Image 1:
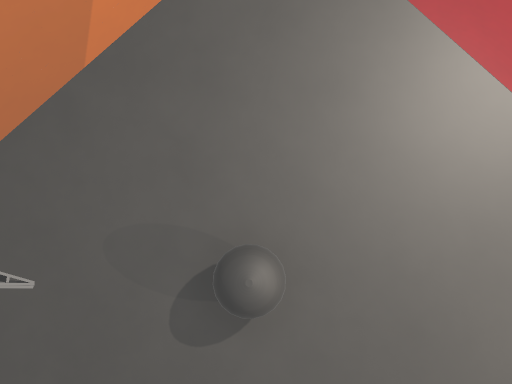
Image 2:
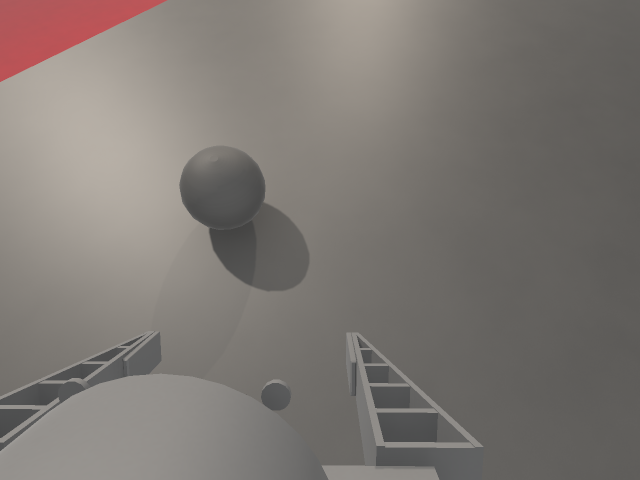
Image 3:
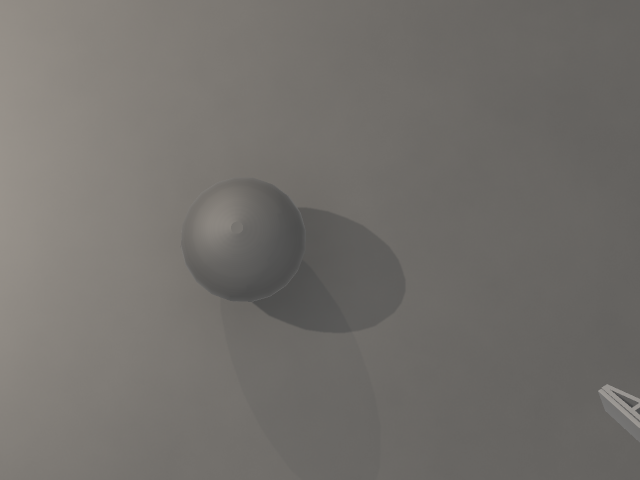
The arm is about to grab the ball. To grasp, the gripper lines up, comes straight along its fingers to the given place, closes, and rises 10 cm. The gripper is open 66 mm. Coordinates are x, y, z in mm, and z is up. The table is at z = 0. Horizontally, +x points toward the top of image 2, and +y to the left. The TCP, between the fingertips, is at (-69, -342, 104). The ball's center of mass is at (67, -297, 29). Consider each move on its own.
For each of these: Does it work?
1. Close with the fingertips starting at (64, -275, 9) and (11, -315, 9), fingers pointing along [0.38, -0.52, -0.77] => No
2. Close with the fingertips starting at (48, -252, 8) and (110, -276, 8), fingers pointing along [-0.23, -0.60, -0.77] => No
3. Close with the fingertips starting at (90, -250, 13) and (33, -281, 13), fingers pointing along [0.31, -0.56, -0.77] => No
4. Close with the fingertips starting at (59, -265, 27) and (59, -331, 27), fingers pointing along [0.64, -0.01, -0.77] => Yes
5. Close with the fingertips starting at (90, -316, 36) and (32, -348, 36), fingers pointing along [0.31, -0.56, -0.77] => No
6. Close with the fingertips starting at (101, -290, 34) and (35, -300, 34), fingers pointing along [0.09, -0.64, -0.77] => Yes
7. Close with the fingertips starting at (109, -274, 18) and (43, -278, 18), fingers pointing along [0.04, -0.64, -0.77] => No
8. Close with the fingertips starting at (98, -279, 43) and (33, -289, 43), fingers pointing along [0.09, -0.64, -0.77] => No
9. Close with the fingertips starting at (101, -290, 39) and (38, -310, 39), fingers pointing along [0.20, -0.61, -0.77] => Yes
